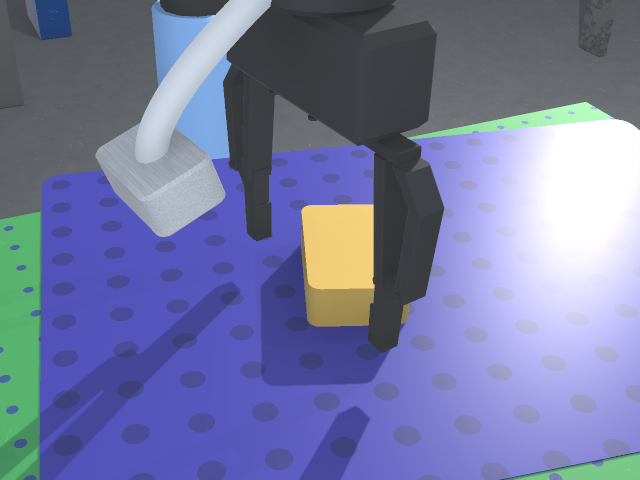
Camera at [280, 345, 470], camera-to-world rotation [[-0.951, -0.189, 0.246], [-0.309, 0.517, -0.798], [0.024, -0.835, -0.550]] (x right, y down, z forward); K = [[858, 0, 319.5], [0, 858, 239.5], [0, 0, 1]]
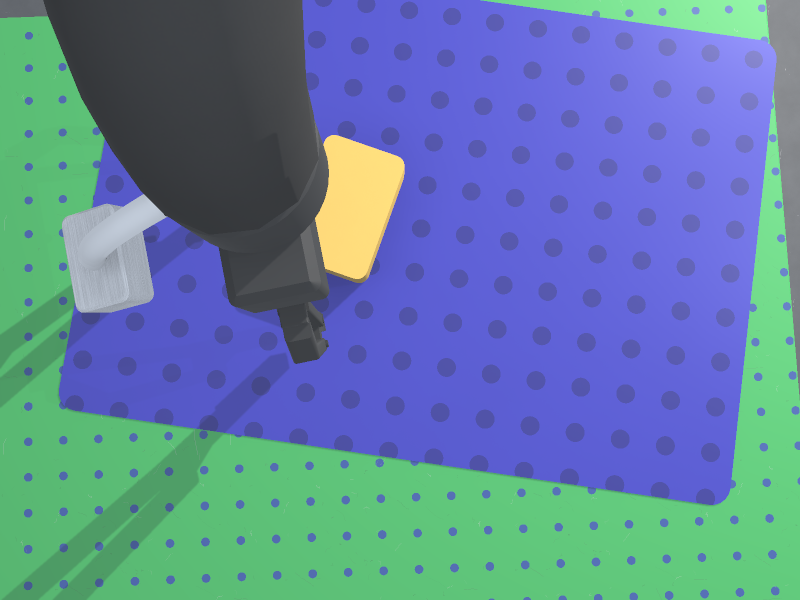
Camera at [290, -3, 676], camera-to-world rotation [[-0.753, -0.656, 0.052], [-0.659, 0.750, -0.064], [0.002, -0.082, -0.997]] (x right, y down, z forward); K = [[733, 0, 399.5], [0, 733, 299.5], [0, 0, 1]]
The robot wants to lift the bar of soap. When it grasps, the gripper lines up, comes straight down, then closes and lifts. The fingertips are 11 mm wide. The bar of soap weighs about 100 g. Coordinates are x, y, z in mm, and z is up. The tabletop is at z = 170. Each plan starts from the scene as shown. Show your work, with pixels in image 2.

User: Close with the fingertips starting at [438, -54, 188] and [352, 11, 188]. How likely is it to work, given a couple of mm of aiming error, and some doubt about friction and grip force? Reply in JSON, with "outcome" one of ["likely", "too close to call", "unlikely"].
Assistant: Open fingertips: [284, 159] and [314, 315]
Their height above the table: 18 mm
Way in: clear.
The fingers overlap it by 8 mm from their tips.
They meet a corner or a slope.
That's too steep for friction to hold.
Answer: {"outcome": "unlikely"}

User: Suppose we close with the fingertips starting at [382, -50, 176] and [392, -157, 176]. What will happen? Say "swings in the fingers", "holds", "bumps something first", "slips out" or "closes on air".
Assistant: Open fingertips: [343, 221] and [433, 97]
Their height above the table: 6 mm
Way in: a finger hits the bar of soap at [333, 213].
Answer: bumps something first

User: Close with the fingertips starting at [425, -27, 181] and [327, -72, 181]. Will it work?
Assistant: Open fingertips: [273, 203] and [424, 248]
Their height above the table: 11 mm
Way in: clear.
The fingers overlap it by 15 mm from their tips.
Width at the pads: 56 mm
Once gripped, the pads press on it head-on.
Weight: about 100 g
Center of mass: [346, 210], 10 mm horizontally from the middle of where it's gripped
The pads can hold that.
Answer: Yes.
